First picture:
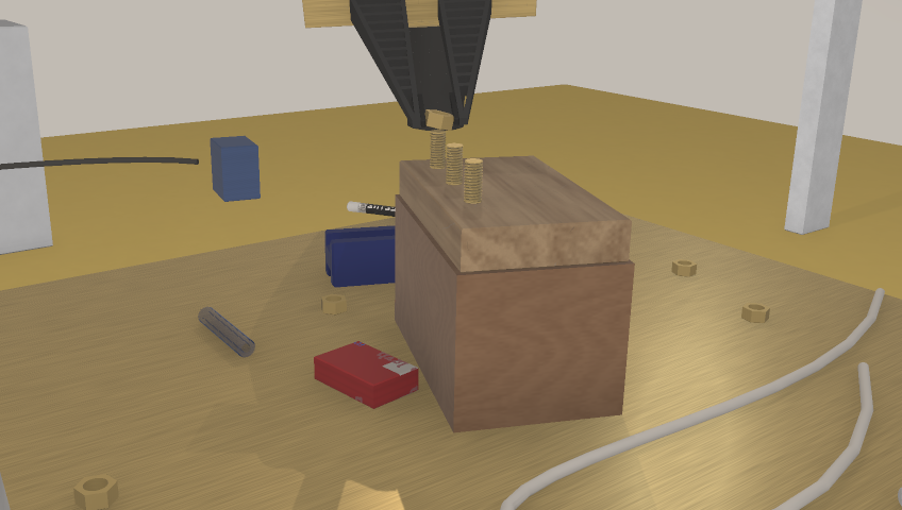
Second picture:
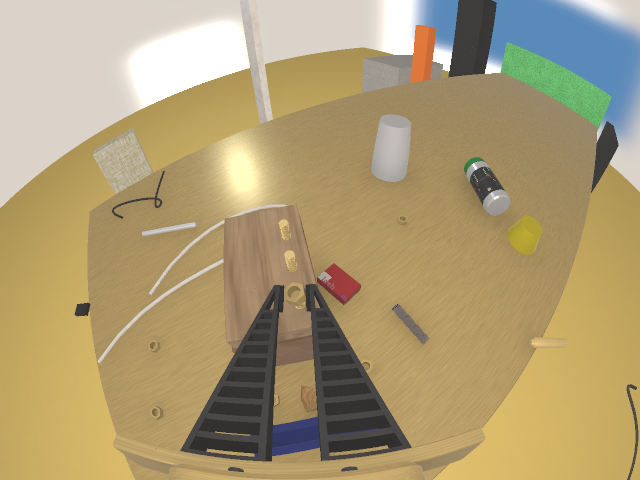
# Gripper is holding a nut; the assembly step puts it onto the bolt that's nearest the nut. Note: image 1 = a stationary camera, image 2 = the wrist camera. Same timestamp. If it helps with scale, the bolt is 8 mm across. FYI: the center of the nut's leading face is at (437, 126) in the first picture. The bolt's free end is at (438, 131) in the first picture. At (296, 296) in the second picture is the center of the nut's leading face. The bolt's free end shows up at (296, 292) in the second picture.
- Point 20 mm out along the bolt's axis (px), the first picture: (438, 89)
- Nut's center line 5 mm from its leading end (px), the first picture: (439, 116)
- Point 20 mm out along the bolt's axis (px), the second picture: (293, 277)
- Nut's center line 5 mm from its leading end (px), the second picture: (294, 293)
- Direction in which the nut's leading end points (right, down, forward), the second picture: [0.24, 0.60, 0.76]
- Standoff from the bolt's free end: 2 mm
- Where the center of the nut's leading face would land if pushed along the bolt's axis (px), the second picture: (297, 297)
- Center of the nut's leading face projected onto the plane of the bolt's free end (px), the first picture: (437, 129)
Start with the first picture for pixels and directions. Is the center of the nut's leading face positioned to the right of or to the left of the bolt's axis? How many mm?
0 mm
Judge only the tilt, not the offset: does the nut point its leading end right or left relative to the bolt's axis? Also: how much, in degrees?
11 degrees left
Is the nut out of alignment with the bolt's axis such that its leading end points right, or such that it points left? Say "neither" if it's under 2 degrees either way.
Left
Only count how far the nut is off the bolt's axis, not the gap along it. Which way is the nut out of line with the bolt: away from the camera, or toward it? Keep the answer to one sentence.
It is out of line away from the camera.
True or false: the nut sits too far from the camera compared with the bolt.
True
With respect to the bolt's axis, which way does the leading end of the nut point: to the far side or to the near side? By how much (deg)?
1 degree to the near side
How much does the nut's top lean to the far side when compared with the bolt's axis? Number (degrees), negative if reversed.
1
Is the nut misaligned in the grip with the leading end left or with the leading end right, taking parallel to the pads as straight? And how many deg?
14 degrees left
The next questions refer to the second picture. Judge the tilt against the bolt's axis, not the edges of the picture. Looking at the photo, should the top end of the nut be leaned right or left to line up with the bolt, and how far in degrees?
Right, 11°
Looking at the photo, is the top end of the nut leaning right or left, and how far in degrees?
Left, 11°
